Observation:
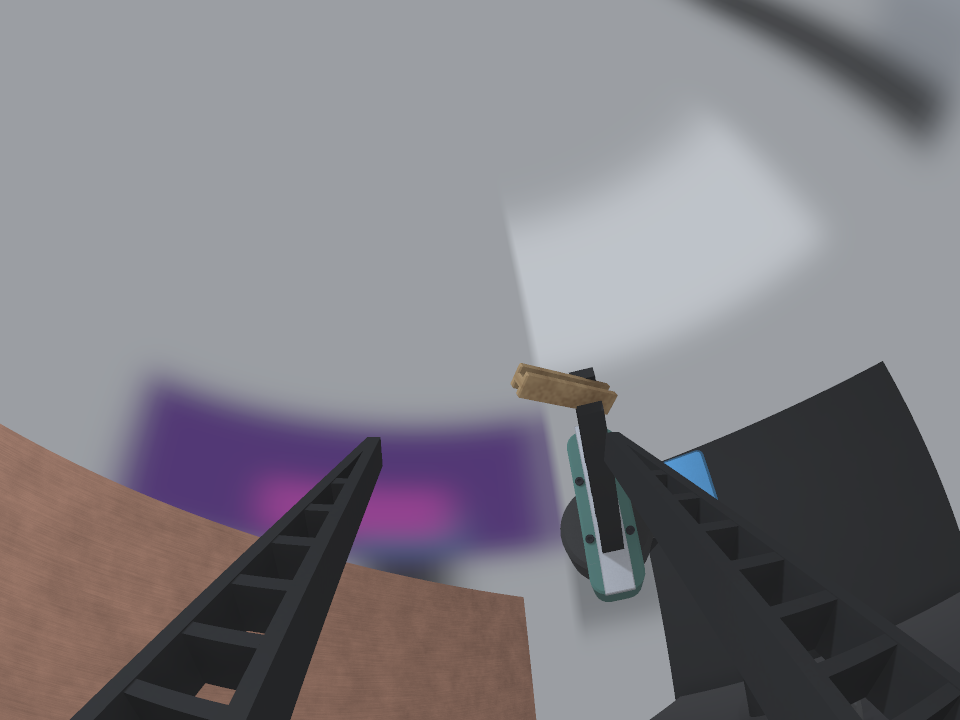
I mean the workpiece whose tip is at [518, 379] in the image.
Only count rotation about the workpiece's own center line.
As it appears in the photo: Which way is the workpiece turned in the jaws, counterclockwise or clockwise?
counterclockwise
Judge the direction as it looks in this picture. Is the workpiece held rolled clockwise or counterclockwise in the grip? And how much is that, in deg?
counterclockwise, 25 degrees
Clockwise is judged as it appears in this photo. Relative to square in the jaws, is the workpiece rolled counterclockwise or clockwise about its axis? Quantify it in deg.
counterclockwise, 25 degrees
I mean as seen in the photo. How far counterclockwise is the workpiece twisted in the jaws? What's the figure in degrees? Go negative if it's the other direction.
+25
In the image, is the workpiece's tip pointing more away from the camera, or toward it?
toward
